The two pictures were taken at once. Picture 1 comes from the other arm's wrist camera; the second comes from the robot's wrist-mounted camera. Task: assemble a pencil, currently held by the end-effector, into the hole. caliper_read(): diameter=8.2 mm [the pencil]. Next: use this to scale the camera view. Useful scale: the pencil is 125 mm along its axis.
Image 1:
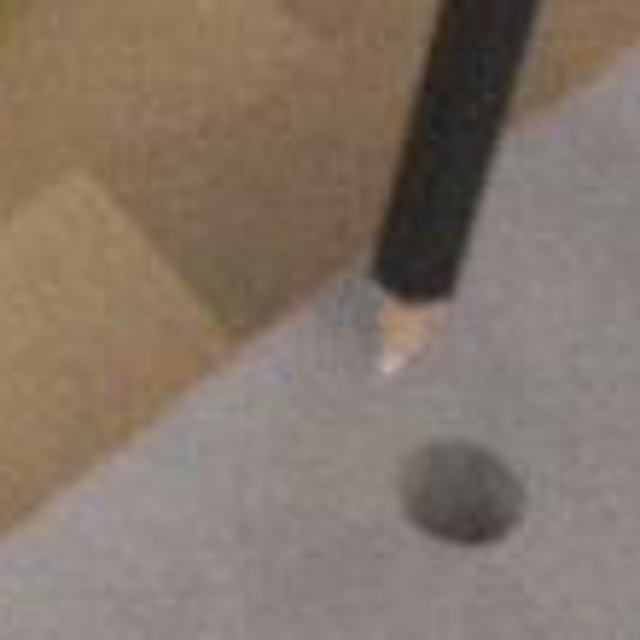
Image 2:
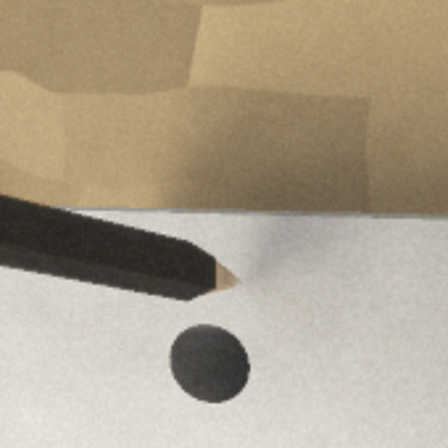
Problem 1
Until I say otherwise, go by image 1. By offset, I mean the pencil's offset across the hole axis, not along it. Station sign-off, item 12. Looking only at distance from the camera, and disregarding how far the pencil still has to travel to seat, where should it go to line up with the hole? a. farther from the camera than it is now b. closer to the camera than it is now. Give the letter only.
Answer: b
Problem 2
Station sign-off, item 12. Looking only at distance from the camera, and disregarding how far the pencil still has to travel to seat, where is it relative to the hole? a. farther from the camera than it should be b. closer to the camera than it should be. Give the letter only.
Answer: a
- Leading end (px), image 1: (385, 373)
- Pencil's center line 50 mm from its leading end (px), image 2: (21, 234)
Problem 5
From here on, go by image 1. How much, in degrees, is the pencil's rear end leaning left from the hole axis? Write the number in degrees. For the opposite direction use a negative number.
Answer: +0.8
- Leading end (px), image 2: (239, 282)
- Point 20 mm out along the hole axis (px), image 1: (511, 335)
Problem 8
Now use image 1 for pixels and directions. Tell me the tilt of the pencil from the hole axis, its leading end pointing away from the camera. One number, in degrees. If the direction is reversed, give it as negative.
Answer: +2.1
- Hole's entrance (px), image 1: (459, 492)
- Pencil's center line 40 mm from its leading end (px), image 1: (475, 51)
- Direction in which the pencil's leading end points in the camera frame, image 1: [-0.11, 0.66, 0.74]
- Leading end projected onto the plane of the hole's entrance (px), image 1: (383, 381)
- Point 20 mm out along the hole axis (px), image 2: (135, 353)
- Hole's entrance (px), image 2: (208, 363)
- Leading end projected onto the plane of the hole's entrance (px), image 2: (243, 283)
